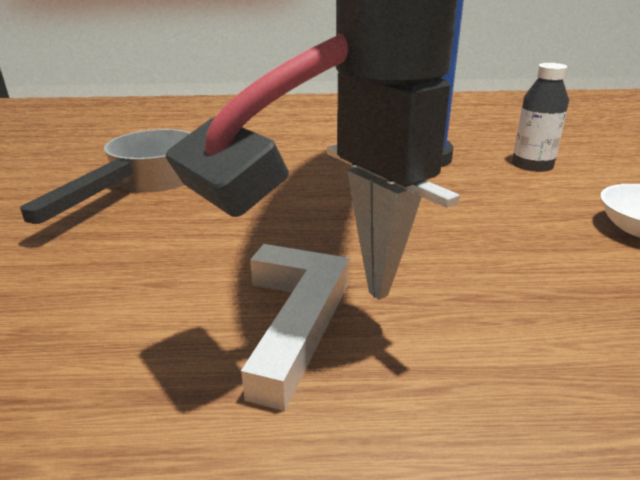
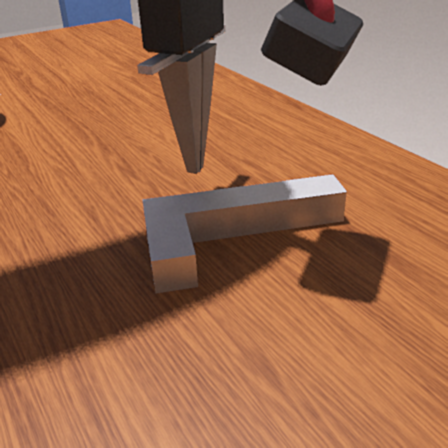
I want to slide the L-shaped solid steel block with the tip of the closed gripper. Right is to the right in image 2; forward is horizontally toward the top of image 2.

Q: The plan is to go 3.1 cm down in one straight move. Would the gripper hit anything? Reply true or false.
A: true
